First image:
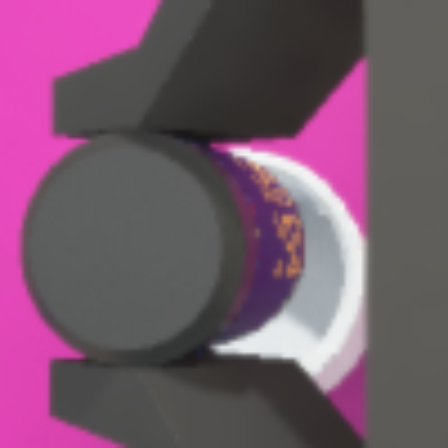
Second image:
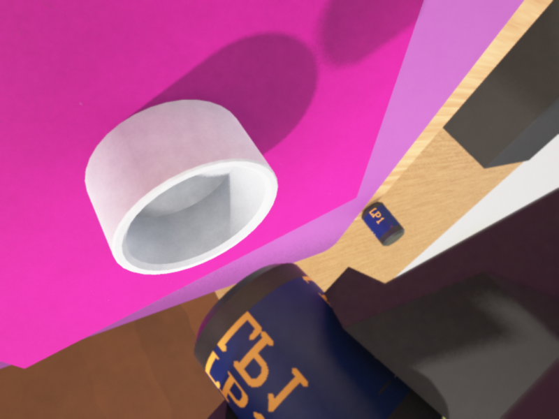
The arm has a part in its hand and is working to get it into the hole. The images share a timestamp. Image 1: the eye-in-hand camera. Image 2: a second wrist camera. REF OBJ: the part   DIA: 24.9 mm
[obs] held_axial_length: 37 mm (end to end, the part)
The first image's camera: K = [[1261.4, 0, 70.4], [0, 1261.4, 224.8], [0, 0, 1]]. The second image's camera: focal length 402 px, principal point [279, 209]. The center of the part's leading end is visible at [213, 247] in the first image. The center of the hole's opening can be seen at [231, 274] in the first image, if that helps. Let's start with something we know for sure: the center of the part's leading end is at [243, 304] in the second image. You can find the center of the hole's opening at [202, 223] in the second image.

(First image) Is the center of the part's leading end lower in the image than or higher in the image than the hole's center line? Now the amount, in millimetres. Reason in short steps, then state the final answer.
Leading end at [213, 247], hole at [231, 274]
Gap along the axis ≈ 20.9 mm
Pushed straight in, it lands at [246, 275]
Its miss has a component of 1.8 px toward the bottom of the picture
Scale that way ≈ 6.73 px/mm
Offset = 1.8 / 6.73 = 0.3 mm
Answer: lower, 0.3 mm
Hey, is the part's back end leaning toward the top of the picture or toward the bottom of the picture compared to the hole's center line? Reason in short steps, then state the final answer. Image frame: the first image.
Leading end at [213, 247]
30 mm back along its center line: [143, 248]
If it were straight, that would be at [149, 192]
The difference has a component of 53.5 px toward the bottom of the picture
At about 8.97 px/mm, that's 53.5 / 8.97 = 6.0 mm
Its back end leans asin(6.0 / 30) = 12° that way, so its leading end points toward the top of the picture
Answer: down
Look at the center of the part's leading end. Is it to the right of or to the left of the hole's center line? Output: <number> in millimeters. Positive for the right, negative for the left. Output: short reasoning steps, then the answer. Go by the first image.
Leading end at [213, 247], hole at [231, 274]
Gap along the axis ≈ 20.9 mm
Pushed straight in, it lands at [246, 275]
Its miss has a component of 14.9 px to the right
Scale that way ≈ 6.76 px/mm
Offset = 14.9 / 6.76 = 2.2 mm
Answer: 2.2
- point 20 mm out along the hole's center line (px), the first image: [198, 247]
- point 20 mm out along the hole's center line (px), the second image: [246, 301]
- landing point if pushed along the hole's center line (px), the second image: [197, 220]
